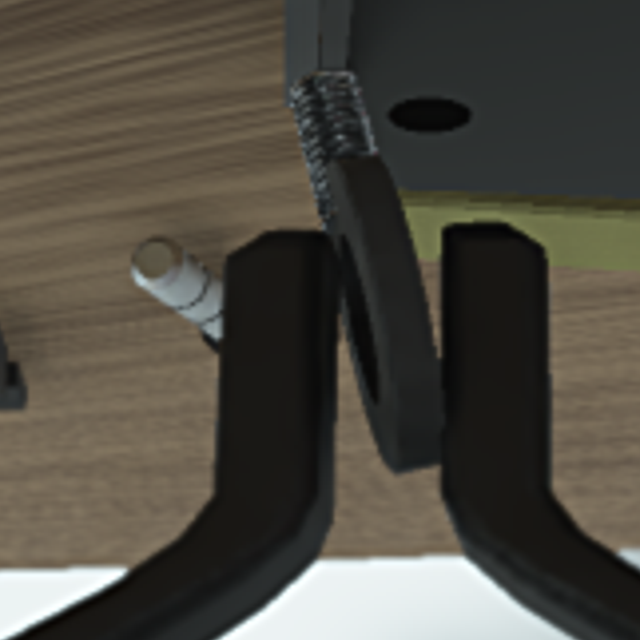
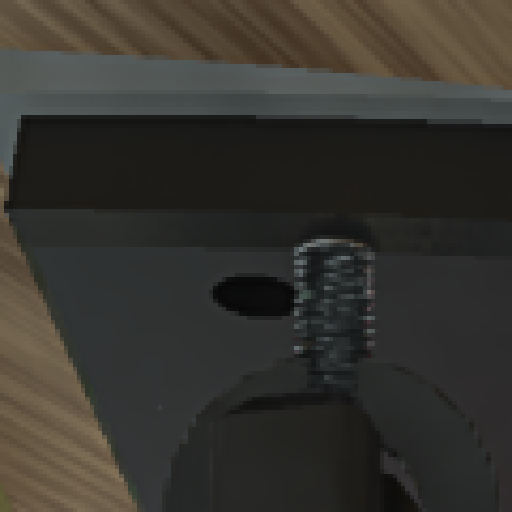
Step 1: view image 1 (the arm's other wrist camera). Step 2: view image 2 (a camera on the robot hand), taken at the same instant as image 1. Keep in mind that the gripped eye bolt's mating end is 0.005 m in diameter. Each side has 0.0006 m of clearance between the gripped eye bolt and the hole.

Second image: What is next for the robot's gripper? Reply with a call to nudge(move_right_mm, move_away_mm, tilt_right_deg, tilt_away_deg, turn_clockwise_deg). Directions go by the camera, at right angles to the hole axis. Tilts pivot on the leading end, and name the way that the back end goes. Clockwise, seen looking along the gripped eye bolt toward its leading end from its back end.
nudge(-4.7, 8.6, -4, -13, 0)
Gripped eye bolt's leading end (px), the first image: [322, 85]
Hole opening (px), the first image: [429, 115]
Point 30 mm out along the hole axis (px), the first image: [430, 520]
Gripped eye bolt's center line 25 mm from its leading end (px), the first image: [408, 422]
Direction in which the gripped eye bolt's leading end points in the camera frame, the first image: [-0.24, -0.94, 0.25]
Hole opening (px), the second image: [257, 297]
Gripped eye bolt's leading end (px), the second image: [335, 249]
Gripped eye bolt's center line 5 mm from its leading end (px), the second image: [333, 326]
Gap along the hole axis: 1 mm
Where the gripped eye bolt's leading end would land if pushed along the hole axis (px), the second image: [335, 239]
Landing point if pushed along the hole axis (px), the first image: [322, 76]

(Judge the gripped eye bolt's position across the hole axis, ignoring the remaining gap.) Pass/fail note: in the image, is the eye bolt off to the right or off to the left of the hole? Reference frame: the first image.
Off to the left

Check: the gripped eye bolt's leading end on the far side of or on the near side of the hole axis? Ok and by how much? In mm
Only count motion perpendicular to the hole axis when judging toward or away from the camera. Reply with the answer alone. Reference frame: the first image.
Near side, 6 mm

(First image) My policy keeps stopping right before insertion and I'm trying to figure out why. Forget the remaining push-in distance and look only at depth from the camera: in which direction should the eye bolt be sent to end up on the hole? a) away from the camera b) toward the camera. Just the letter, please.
a
